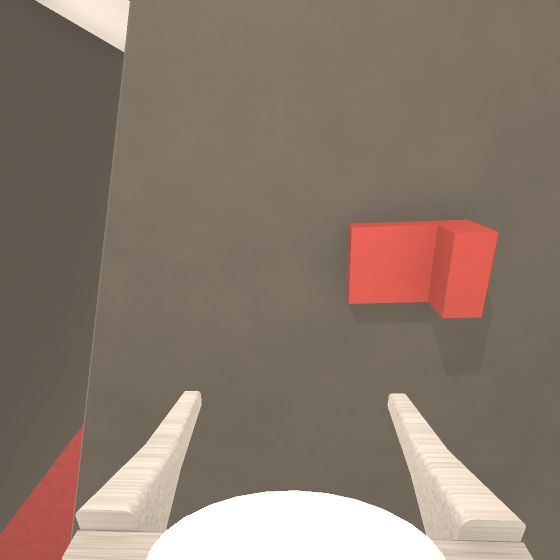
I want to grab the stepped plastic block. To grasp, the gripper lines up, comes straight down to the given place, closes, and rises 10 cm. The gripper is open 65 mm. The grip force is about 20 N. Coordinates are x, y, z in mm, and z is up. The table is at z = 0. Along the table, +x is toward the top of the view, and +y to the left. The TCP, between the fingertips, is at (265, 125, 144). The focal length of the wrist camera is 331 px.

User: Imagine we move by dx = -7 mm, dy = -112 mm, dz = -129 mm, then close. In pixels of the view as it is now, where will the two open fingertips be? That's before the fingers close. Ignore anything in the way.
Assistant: (403, 283) and (497, 283)

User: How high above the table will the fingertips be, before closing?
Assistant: 15 mm

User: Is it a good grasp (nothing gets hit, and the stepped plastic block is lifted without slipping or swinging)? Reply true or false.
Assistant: true
